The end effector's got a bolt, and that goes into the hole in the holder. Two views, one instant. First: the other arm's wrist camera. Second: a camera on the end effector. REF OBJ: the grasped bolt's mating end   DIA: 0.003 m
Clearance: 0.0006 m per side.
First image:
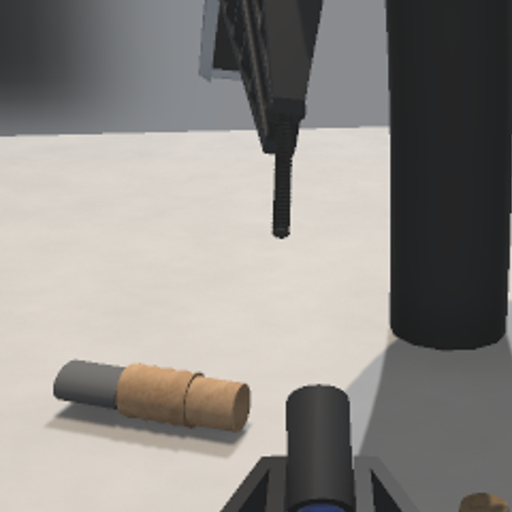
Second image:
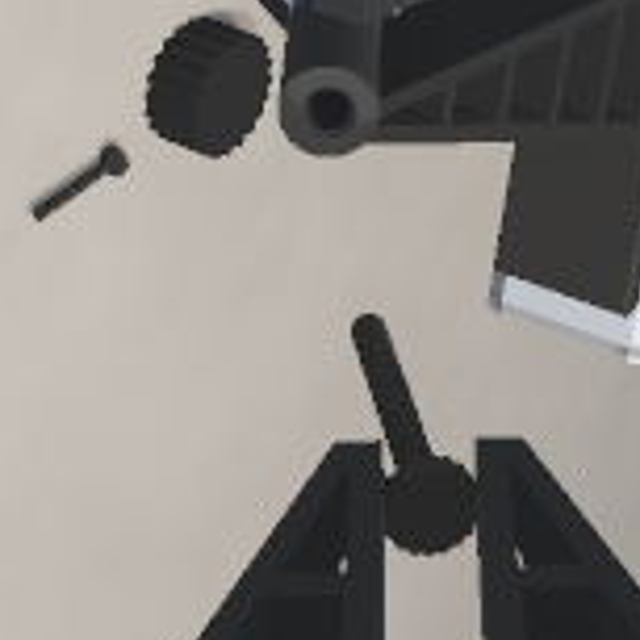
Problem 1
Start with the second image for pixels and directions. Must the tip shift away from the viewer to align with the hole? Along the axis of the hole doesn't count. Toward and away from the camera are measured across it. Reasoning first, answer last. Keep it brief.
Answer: The second image: tip at (367, 327), hole at (328, 112)
The first image: tip at (280, 234), hole at (317, 401)
Let g be the gap along the axis, d the offset away from the second image's camera, and s the offset to the right in the second image
s ≈ 4.2 mm
In the second image it looks 17.3 mm out along the axis: 0.42 g + 0.91 d - 0.02 s = 17.3
In the first image it looks 26.9 mm out along the axis: 0.85 g + 0.05 d + 0.52 s = 26.9
Solving: g = 28.7 mm, d = 5.8 mm
=> No
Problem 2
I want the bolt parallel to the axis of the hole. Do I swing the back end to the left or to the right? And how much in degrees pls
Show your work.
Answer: Tip at (367, 327)
20 mm back along its center line: (415, 464)
If it were straight, that would be at (364, 469)
The difference has a component of 50.4 px to the right
At about 13.73 px/mm, that's 50.4 / 13.73 = 3.7 mm
Its back end leans asin(3.7 / 20) = 11° that way, so its tip points to the left
=> Left, 11 degrees
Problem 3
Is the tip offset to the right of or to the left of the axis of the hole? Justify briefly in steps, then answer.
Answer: Tip at (367, 327), hole at (328, 112)
Gap along the axis ≈ 28.6 mm
Pushed straight in, it lands at (371, 170)
Its miss has a component of 45.6 px to the right
Scale that way ≈ 10.74 px/mm
Offset = 45.6 / 10.74 = 4.2 mm
=> Right
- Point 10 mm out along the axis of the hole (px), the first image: (316, 345)
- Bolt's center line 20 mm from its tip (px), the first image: (284, 133)
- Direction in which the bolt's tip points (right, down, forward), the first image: [-0.01, 0.86, -0.51]
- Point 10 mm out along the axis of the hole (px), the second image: (324, 160)
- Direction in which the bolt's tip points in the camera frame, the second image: [-0.21, -0.37, 0.90]
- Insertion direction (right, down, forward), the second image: [-0.03, -0.39, 0.92]
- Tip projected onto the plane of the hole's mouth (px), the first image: (280, 384)
